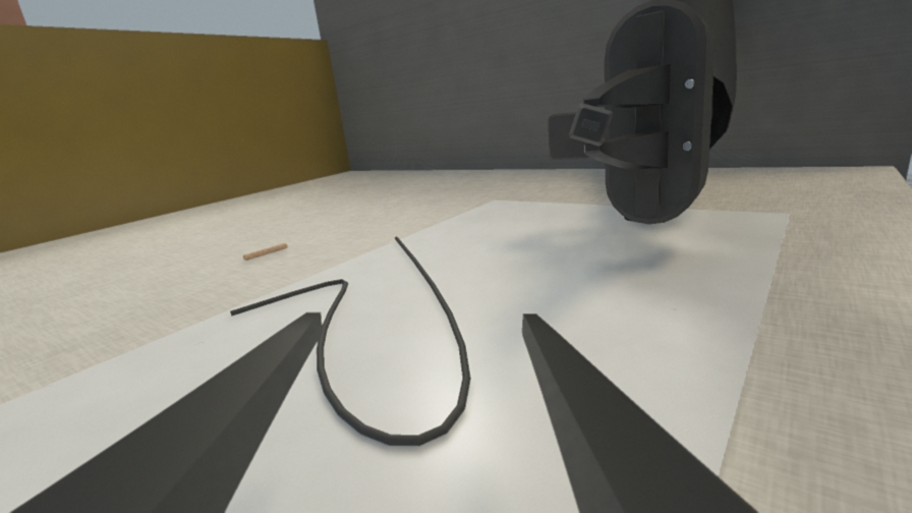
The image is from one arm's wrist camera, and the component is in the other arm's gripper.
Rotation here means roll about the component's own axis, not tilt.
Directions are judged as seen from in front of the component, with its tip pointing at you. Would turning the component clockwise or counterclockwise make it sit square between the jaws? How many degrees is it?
20.8° counterclockwise

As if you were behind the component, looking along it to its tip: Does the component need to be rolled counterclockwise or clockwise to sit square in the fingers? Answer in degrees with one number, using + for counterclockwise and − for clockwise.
-20.8

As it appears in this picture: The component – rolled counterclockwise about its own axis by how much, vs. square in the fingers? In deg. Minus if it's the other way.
-20.8
